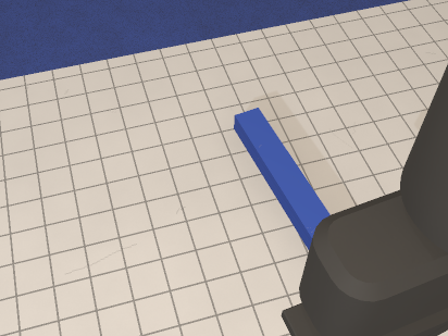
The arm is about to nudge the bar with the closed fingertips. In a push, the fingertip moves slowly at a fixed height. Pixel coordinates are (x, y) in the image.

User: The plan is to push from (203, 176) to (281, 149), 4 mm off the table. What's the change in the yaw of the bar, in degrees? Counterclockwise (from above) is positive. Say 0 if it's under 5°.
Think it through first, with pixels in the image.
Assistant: In the image, it goes mostly right.
The center of mass is at (293, 192).
The push's line passes above the center of mass.
Pushing right, above the center of mass, turns it clockwise.
Answer: -25
